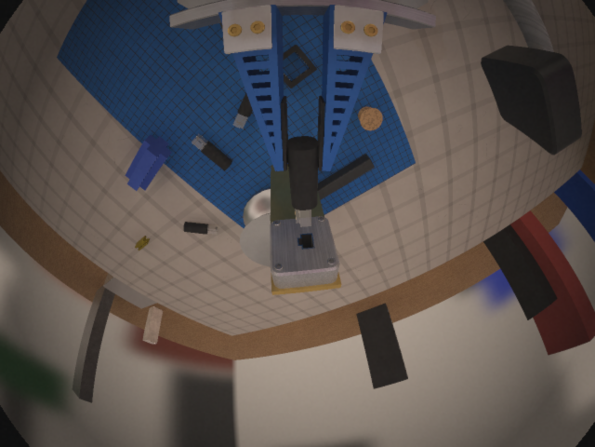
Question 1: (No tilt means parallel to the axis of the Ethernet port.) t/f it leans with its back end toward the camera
true

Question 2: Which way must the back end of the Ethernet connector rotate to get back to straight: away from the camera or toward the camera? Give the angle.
Away from the camera, 4°

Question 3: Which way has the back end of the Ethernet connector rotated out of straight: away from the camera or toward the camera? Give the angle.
Toward the camera, 4°

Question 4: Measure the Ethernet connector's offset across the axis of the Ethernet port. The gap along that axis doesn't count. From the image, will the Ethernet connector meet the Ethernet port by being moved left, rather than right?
No
